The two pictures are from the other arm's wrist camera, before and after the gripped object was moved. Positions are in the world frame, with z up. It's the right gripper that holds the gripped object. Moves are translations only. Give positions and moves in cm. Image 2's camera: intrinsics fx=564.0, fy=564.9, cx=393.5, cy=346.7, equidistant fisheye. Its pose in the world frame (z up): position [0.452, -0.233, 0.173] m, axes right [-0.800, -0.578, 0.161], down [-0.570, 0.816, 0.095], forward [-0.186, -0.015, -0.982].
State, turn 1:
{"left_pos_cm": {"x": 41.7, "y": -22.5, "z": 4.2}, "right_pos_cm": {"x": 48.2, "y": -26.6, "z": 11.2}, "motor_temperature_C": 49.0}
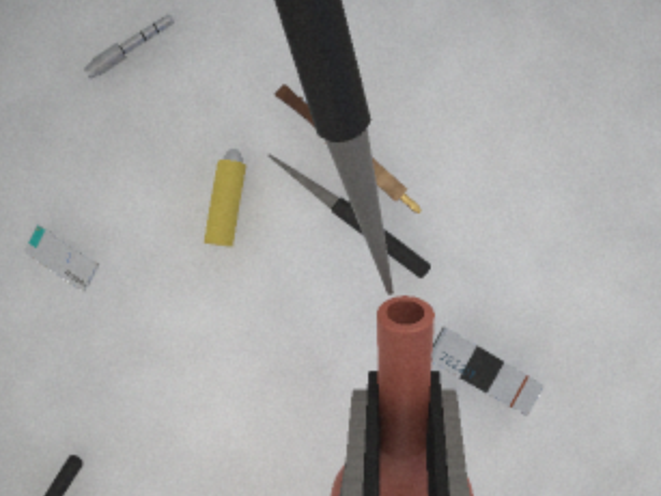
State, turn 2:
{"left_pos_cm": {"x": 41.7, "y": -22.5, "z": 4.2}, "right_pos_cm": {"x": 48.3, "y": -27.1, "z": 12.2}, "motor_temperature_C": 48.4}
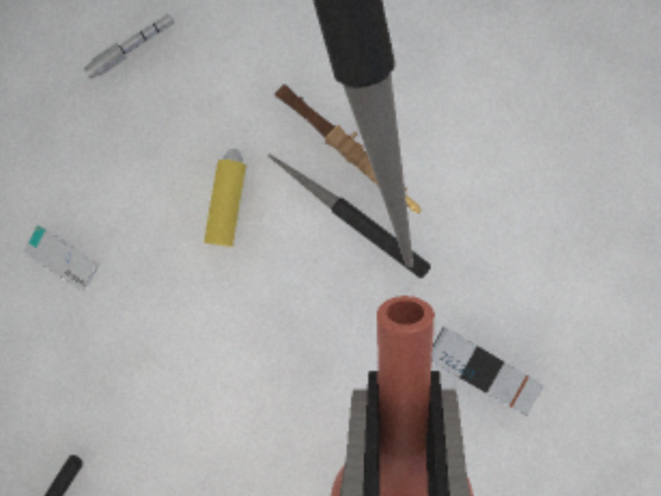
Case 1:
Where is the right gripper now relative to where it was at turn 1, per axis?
{"x": 0.1, "y": -0.5, "z": 1.0}
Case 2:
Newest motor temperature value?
48.4 C
